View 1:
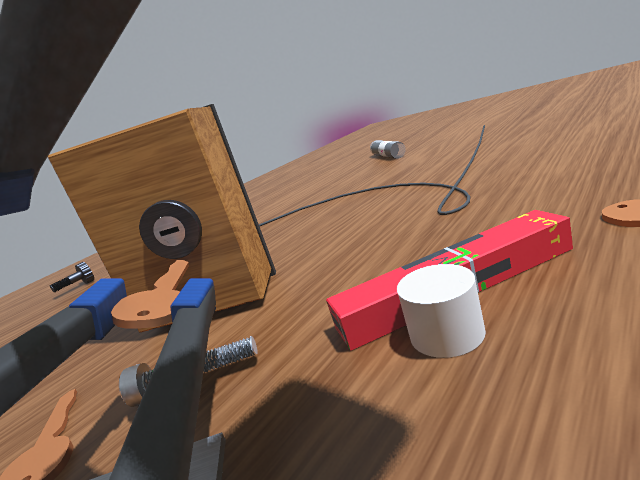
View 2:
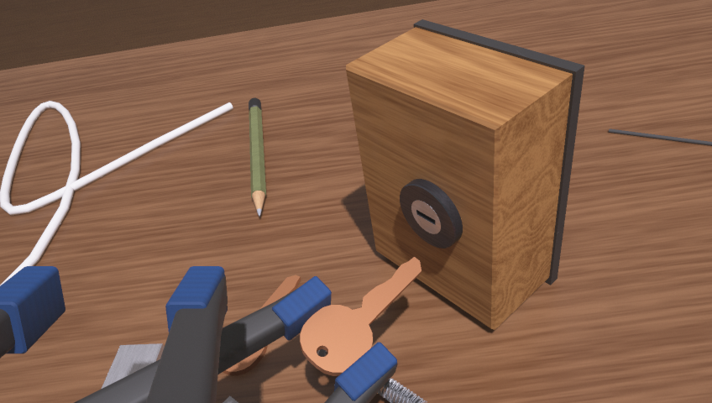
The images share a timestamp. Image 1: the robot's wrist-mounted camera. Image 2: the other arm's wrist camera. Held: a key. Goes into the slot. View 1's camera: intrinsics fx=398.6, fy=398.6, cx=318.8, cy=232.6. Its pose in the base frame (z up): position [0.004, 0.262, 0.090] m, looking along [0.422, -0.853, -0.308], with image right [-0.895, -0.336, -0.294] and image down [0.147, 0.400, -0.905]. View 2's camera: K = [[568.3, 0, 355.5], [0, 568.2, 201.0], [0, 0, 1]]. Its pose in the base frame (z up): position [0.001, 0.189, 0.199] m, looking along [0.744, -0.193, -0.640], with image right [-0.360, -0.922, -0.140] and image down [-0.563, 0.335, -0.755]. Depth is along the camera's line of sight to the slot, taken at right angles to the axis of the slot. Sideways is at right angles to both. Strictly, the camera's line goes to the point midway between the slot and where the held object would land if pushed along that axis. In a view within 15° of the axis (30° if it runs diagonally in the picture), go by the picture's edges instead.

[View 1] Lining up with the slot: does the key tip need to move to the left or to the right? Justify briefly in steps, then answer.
Tip at (180, 262), slot at (169, 231)
Gap along the axis ≈ 10.0 mm
Pushed straight in, it lands at (186, 253)
Its miss has a component of 14.8 px to the right
Scale that way ≈ 2.09 px/mm
Offset = 14.8 / 2.09 = 7.1 mm
Answer: left

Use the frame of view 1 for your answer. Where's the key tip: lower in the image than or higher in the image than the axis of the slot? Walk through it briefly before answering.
Tip at (180, 262), slot at (169, 231)
Gap along the axis ≈ 10.0 mm
Pushed straight in, it lands at (186, 253)
Its miss has a component of 22.7 px toward the bottom of the picture
Scale that way ≈ 1.98 px/mm
Offset = 22.7 / 1.98 = 11.5 mm
Answer: lower

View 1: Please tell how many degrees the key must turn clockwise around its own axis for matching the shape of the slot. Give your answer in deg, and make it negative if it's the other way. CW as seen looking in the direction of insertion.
-17

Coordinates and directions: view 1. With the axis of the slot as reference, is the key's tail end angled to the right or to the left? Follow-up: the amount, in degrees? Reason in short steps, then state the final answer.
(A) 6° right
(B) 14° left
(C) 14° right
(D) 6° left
Tip at (180, 262)
50 mm back along its center line: (145, 314)
If it were straight, that would be at (131, 319)
The difference has a component of 14.6 px to the right
At about 2.95 px/mm, that's 14.6 / 2.95 = 4.9 mm
Its tail end leans asin(4.9 / 50) = 6° that way, so its tip points to the left
Answer: A

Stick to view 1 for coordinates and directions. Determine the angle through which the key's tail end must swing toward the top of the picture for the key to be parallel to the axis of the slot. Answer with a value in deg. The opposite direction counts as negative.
-2

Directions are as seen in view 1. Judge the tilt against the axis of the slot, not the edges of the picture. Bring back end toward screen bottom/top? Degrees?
Toward screen bottom, 2°
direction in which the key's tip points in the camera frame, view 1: [-0.10, -0.29, 0.95]
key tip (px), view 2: (416, 260)
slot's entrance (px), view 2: (425, 217)
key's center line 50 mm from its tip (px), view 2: (325, 349)
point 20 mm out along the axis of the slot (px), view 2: (388, 246)
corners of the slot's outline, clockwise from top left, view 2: (416, 209), (435, 220), (435, 225), (416, 214)
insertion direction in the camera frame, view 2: [0.74, -0.51, 0.44]
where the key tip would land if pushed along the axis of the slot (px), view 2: (434, 245)
